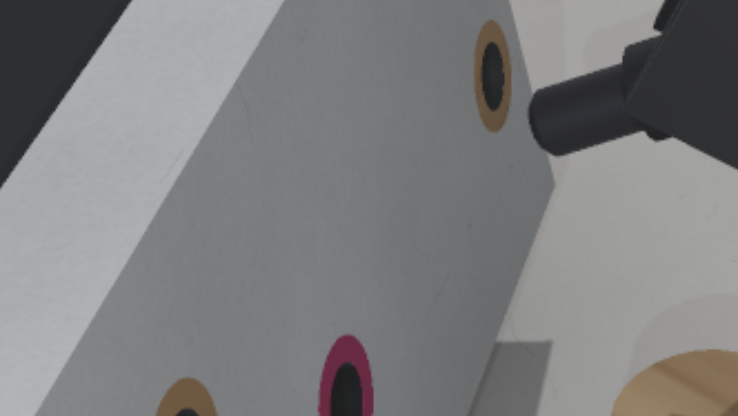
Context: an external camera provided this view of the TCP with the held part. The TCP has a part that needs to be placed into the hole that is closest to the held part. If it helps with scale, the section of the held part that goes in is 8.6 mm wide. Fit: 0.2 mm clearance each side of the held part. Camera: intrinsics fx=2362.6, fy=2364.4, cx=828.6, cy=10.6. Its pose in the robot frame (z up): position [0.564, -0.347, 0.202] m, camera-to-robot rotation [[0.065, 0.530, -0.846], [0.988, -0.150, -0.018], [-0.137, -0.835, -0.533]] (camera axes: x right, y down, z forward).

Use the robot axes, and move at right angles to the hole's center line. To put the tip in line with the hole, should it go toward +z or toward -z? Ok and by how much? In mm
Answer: -z, 3.2 mm
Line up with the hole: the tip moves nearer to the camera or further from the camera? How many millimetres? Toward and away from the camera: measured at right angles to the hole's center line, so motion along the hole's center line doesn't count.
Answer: Further, 14.8 mm
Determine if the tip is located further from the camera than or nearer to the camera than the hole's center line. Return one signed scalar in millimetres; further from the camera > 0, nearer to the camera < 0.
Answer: -14.8
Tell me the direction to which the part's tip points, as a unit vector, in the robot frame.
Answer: [-0.09, -0.97, -0.23]
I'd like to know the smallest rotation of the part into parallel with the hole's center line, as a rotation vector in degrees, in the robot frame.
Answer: [-13, 3, -6]
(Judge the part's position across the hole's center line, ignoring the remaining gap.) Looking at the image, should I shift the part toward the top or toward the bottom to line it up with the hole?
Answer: Shift it toward the top of the image.
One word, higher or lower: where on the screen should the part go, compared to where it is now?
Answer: higher
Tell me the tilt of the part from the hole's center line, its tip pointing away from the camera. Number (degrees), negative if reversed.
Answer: 3
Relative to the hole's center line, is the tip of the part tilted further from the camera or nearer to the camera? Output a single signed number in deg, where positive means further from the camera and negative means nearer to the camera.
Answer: 3
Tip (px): (538, 126)
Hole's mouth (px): (492, 76)
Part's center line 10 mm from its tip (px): (613, 102)
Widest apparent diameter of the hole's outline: 70 px
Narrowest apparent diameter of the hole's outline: 23 px
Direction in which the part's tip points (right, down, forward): [-0.93, 0.29, 0.22]
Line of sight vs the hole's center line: 71°
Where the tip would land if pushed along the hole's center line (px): (454, 128)
